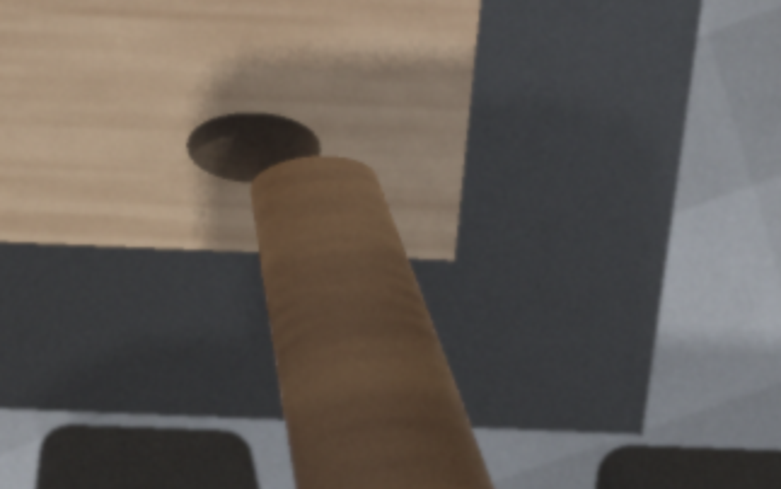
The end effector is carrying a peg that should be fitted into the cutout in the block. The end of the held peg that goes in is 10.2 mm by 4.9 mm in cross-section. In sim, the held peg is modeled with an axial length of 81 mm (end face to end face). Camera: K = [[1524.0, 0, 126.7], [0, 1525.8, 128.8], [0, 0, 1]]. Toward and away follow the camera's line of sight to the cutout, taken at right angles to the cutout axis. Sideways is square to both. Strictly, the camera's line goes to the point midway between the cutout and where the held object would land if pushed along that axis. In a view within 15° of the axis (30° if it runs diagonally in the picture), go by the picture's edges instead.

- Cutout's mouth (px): (253,147)
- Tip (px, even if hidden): (312,182)
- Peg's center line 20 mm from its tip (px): (340,289)
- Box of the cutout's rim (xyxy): [187, 112, 320, 183]
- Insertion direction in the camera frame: [0.00, -0.25, 0.97]
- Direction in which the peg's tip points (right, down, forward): [0.02, -0.33, 0.95]
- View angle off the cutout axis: 16 degrees
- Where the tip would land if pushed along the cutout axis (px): (300,151)

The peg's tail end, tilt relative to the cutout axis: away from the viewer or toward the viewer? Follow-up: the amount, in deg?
4 degrees away

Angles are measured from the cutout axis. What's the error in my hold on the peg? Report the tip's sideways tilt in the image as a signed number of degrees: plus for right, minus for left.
3°

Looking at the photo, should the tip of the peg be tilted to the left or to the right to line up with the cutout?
To the left.

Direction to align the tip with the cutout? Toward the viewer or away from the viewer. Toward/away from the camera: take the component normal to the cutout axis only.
Toward

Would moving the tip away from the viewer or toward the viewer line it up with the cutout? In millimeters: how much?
2 mm toward

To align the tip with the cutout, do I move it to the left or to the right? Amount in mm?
4 mm left

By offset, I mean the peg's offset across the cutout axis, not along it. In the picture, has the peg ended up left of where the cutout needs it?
No

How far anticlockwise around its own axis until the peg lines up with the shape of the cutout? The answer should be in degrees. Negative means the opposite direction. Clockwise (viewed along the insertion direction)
-9
